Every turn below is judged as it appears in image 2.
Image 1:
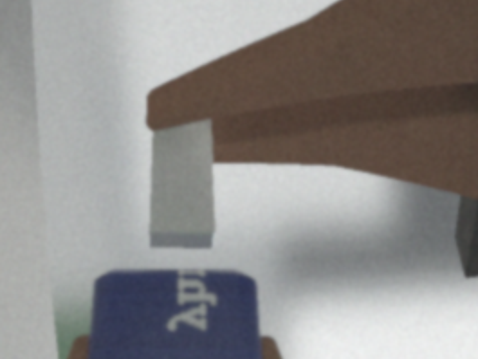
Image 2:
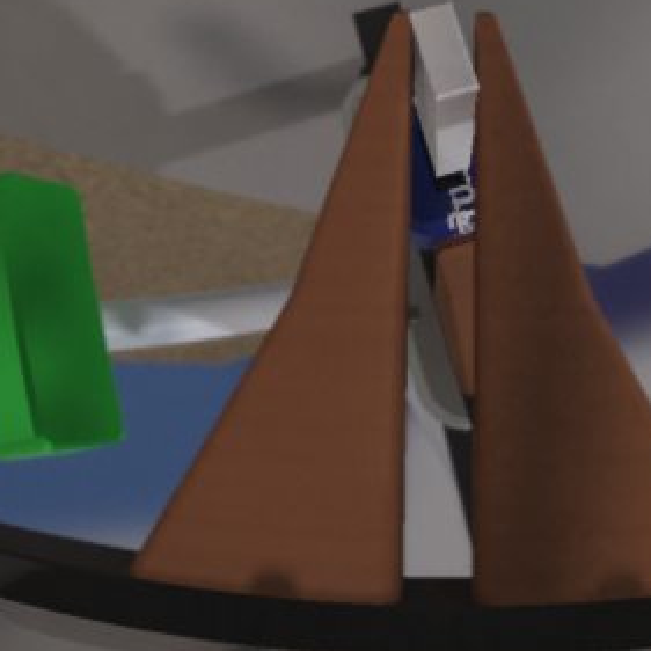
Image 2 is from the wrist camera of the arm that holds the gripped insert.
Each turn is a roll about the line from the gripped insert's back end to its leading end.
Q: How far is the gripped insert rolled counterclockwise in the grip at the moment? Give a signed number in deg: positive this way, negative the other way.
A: 17
